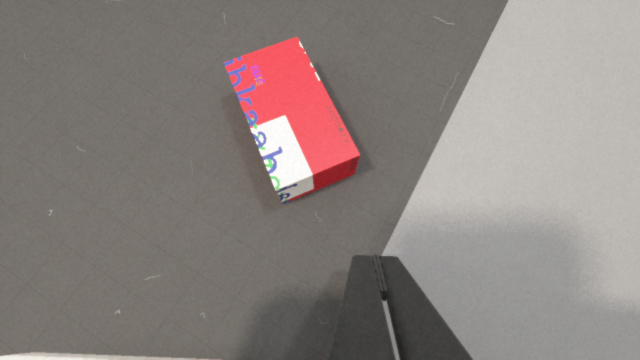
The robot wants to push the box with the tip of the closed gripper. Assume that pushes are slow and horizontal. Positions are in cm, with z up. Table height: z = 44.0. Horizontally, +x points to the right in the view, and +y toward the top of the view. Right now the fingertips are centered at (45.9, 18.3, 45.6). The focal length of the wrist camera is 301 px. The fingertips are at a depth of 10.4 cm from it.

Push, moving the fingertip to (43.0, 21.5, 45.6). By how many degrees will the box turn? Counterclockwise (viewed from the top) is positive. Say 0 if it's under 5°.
-9

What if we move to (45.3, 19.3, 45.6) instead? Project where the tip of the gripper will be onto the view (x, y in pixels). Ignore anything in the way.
(355, 232)

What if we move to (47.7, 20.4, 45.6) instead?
(418, 203)

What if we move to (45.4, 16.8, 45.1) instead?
(360, 307)
